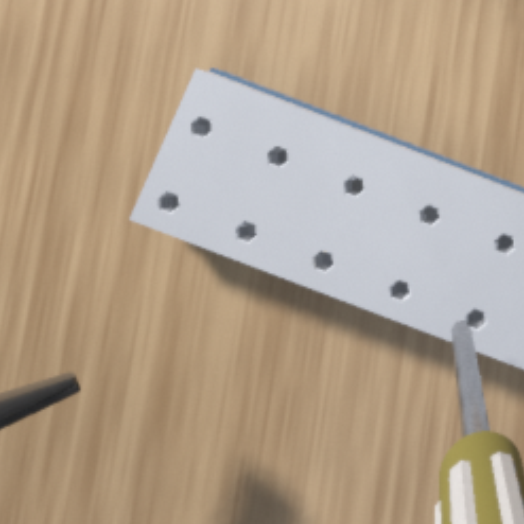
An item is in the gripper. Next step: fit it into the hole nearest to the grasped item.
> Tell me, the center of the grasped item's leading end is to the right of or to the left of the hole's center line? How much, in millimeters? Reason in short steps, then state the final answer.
Tip at [461, 328], hole at [476, 319]
Gap along the axis ≈ 14.3 mm
Pushed straight in, it lands at [464, 313]
Its miss has a component of 12.9 px to the left
Scale that way ≈ 2.98 px/mm
Offset = 12.9 / 2.98 = 4.3 mm
Answer: 4.3 mm left
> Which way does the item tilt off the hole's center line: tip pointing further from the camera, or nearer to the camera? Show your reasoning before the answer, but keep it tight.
If it were straight, the item would be seen about 20° from end-on
It's seen about 23° from end-on
Its tail end leans 23 - 20 = 3° further from the camera, so its tip points nearer to the camera
Answer: Nearer
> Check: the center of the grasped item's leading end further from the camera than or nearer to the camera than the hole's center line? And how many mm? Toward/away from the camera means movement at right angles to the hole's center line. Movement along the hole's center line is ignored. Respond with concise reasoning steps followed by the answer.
Tip at [461, 328], hole at [476, 319]
Gap along the axis ≈ 14.3 mm
Pushed straight in, it lands at [464, 313]
Its miss has a component of 4.7 px nearer to the camera
Scale that way ≈ 3.05 px/mm
Offset = 4.7 / 3.05 = 1.5 mm
Answer: 1.5 mm nearer
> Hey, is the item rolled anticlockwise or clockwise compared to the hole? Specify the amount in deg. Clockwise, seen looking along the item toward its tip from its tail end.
Unclear from this view: probably between 14° anticlockwise and 42° anticlockwise. A closer look or another angle would help.
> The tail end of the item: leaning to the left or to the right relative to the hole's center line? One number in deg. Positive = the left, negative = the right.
-8
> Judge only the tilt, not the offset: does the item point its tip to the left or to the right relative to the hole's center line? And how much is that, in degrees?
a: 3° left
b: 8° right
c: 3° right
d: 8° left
d
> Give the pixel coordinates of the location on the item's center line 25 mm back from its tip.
[466, 369]
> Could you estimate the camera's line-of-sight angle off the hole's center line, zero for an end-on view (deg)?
19
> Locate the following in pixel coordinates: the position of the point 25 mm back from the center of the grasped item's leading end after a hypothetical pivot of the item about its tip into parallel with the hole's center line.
[453, 363]
